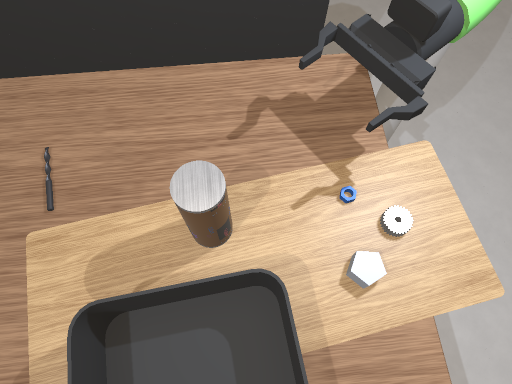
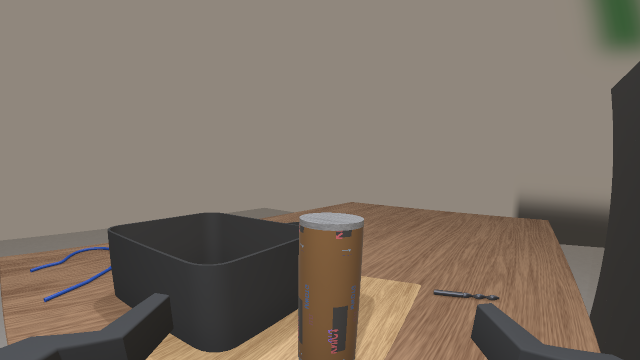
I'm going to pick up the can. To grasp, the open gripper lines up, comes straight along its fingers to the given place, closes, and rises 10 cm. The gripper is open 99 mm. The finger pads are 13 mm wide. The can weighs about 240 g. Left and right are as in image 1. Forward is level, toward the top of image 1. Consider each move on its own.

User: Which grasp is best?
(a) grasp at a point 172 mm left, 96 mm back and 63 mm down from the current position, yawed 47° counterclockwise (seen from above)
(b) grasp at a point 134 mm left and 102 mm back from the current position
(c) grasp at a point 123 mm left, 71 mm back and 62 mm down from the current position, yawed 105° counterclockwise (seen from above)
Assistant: (b)
